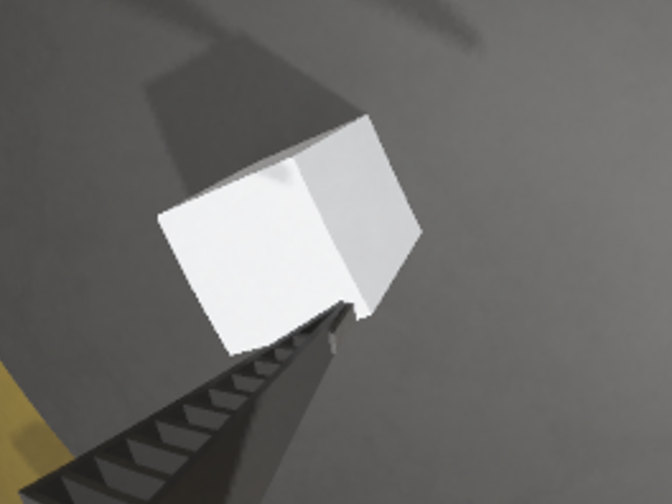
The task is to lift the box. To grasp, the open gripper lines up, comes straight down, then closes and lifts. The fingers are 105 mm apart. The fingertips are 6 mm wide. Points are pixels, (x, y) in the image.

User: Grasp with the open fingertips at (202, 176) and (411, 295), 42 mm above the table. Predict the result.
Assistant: It's held firmly, and lifts cleanly.
